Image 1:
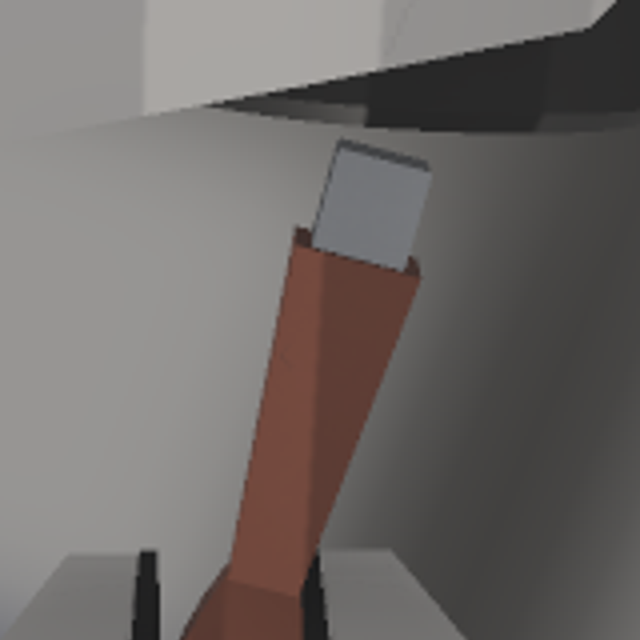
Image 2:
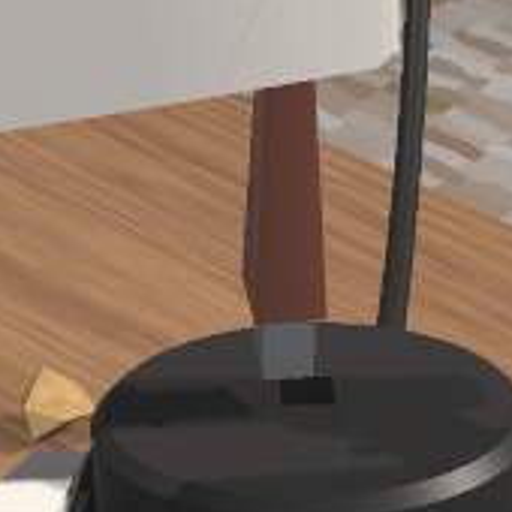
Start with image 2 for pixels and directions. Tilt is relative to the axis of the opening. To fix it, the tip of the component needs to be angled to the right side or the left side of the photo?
It needs to be angled to the right side.

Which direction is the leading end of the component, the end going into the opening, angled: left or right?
left

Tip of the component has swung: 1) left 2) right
1

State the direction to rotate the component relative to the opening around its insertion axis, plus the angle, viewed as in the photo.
clockwise, 7°

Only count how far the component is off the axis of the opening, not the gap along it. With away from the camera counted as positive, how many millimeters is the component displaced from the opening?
-3 mm

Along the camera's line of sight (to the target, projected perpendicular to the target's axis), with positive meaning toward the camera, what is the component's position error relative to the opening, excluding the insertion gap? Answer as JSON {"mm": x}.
{"mm": 3}

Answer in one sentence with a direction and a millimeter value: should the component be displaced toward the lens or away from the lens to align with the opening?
It should be displaced 3 mm away from the lens.

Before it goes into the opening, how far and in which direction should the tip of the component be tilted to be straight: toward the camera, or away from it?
11° toward the camera

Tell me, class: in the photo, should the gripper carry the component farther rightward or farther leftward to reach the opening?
It should carry it farther rightward.
